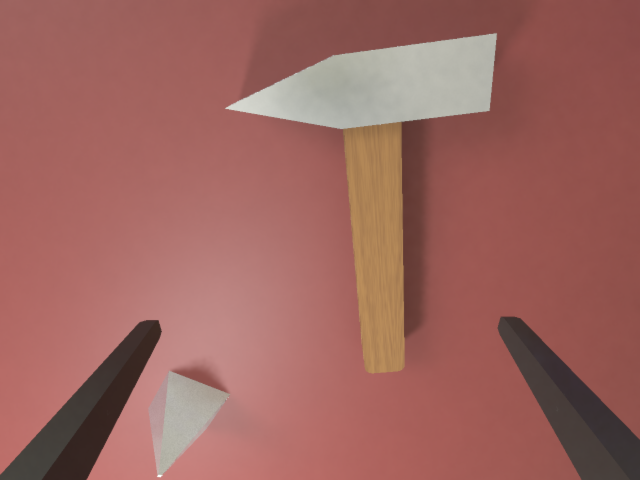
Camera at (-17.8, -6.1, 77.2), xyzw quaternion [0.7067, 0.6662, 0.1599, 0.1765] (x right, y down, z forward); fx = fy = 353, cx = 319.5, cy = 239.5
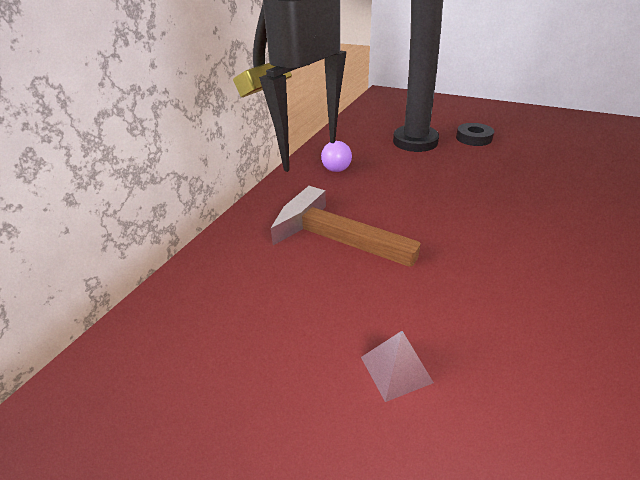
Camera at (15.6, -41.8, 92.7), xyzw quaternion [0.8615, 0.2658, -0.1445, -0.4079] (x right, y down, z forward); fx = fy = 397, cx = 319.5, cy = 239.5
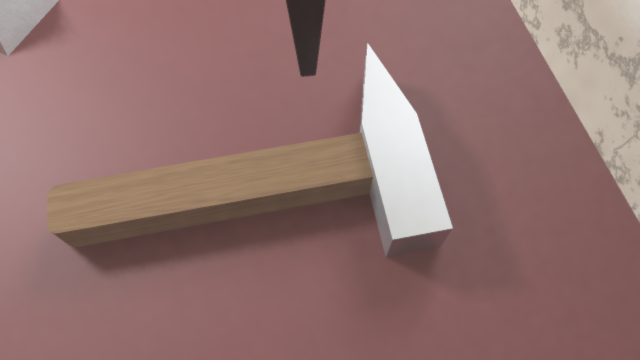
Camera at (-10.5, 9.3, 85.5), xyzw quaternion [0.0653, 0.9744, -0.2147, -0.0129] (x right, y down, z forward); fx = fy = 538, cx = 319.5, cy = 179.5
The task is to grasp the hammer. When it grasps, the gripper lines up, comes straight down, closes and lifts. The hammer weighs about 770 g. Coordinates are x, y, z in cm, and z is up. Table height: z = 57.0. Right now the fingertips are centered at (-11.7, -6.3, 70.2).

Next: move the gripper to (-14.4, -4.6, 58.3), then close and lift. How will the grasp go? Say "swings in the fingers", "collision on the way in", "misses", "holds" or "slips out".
holds

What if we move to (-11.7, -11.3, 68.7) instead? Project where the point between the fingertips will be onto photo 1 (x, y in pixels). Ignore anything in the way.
(161, 297)

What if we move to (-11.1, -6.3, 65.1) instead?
(327, 248)

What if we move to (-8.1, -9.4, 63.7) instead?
(264, 293)

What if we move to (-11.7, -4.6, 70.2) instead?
(393, 321)

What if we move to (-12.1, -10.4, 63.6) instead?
(228, 216)

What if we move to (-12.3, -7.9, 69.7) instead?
(266, 296)

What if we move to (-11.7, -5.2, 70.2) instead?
(372, 322)

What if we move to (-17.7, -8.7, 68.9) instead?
(198, 70)
